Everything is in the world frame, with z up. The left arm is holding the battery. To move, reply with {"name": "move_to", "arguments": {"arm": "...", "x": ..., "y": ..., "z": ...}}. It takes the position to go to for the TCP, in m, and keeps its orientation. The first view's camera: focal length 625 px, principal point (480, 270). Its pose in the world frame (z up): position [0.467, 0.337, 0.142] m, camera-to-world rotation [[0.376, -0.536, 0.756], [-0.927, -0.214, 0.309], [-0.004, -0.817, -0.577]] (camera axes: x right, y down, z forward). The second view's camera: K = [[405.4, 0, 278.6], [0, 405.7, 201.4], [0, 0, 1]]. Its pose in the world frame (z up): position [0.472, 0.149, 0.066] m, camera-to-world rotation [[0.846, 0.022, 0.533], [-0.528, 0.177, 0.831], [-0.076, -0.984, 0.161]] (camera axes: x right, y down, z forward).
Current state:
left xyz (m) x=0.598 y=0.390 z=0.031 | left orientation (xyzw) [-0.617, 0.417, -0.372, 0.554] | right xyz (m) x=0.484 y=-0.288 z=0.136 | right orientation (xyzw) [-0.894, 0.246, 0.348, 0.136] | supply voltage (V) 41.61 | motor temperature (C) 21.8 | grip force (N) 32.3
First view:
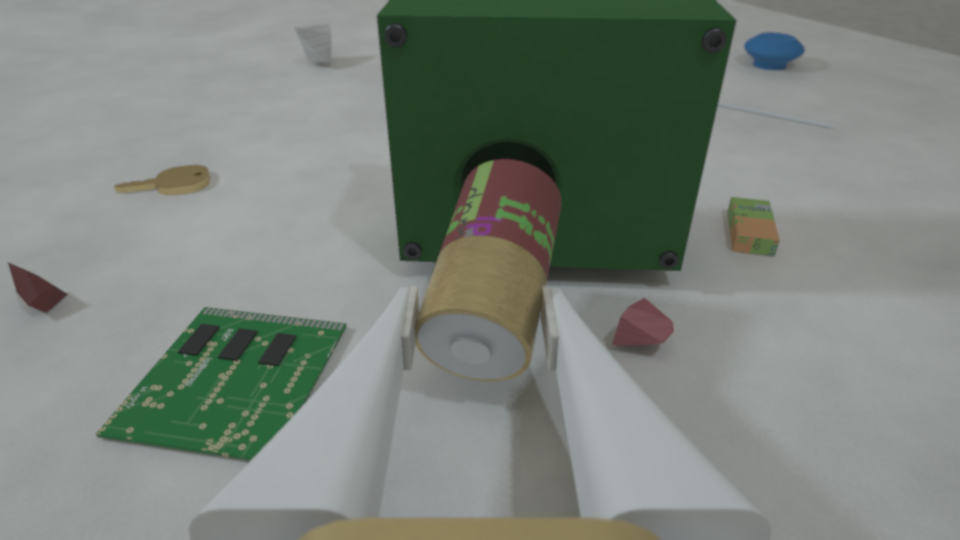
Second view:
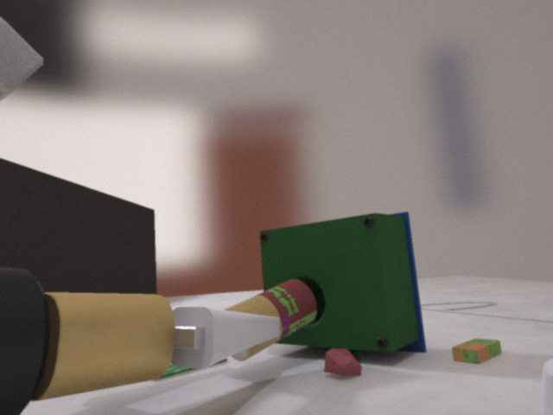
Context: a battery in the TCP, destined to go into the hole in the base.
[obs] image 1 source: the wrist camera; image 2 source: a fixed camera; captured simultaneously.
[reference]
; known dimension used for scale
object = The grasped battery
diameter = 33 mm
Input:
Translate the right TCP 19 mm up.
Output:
{"name": "move_to", "arguments": {"arm": "right", "x": 0.484, "y": -0.288, "z": 0.155}}
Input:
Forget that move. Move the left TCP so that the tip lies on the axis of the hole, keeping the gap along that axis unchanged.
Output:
{"name": "move_to", "arguments": {"arm": "left", "x": 0.597, "y": 0.392, "z": 0.030}}
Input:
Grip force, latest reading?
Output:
32.3 N
